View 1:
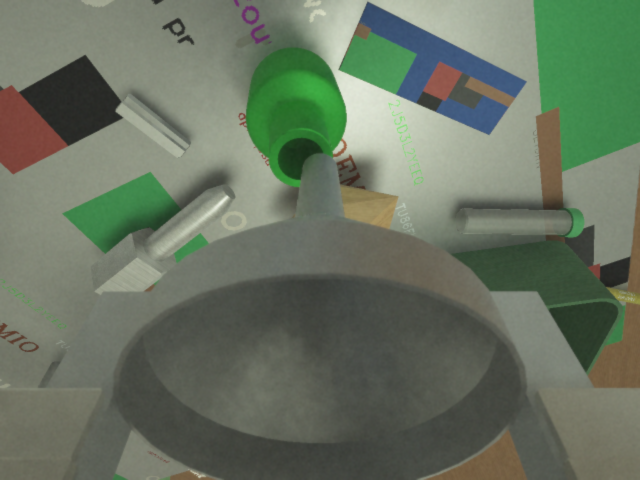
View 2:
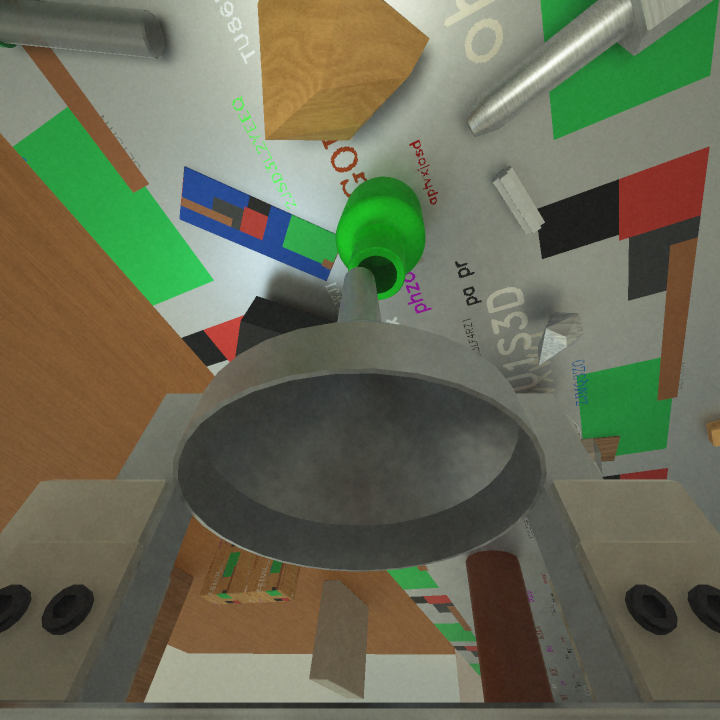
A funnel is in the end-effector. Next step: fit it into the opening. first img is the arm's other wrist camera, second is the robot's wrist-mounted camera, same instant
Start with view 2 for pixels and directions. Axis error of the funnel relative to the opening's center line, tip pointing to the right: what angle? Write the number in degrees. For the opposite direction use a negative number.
-5.0
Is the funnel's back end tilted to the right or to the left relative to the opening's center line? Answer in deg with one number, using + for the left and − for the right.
-5.0
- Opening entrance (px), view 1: (301, 159)
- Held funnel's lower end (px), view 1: (319, 169)
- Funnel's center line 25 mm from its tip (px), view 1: (319, 213)
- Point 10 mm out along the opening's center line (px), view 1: (302, 174)
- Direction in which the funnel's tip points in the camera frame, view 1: [0.00, -0.62, 0.79]
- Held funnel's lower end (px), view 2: (359, 281)
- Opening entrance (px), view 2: (376, 275)
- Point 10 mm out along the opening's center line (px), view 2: (374, 288)
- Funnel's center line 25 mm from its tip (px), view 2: (359, 320)
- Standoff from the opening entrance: 6.1 mm
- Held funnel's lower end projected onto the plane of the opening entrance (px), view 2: (360, 273)
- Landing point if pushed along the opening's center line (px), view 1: (318, 160)
